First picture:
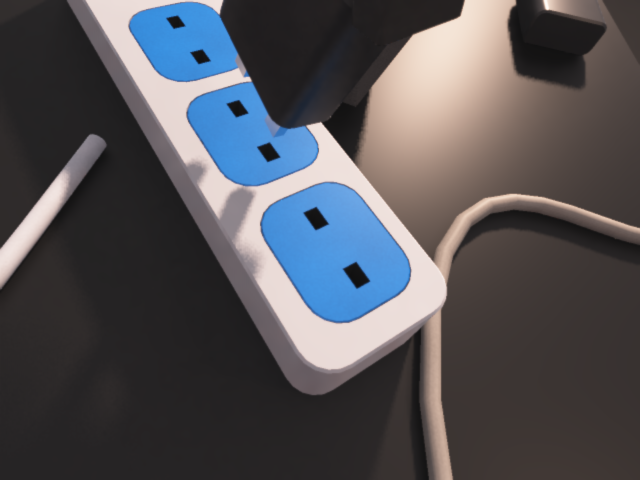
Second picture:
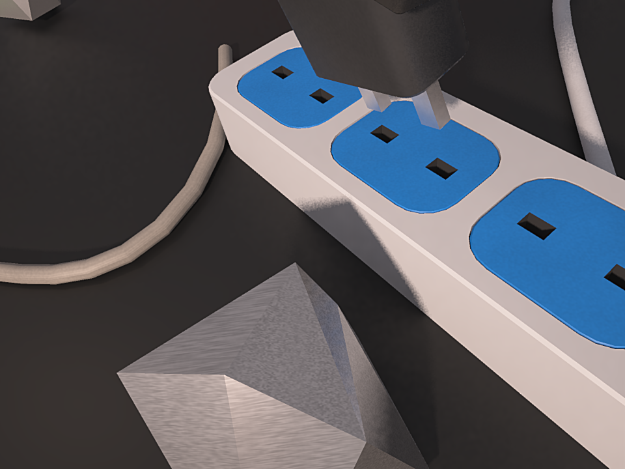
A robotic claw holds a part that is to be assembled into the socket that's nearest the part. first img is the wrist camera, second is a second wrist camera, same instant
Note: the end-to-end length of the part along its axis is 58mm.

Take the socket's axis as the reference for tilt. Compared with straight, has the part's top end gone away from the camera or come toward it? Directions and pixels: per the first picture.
Toward
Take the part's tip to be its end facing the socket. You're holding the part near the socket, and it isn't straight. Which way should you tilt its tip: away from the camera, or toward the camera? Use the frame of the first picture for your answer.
toward
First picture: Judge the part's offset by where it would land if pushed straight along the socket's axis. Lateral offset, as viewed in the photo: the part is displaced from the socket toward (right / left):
Right
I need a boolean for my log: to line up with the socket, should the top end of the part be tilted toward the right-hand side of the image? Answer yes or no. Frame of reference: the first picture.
no
